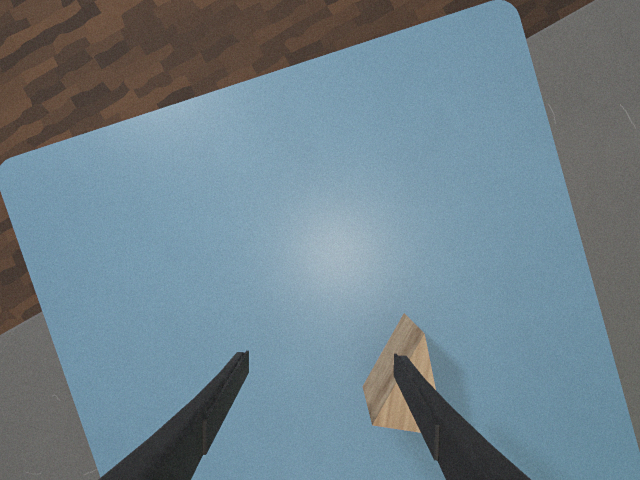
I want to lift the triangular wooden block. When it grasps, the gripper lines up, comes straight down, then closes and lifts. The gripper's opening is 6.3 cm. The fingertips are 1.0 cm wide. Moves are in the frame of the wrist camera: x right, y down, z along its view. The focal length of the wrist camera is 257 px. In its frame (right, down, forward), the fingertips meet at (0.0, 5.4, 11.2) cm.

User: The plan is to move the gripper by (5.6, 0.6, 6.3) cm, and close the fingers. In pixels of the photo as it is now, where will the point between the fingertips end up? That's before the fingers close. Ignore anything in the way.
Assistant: (402, 327)

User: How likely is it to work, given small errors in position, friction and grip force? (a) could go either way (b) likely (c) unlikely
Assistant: b
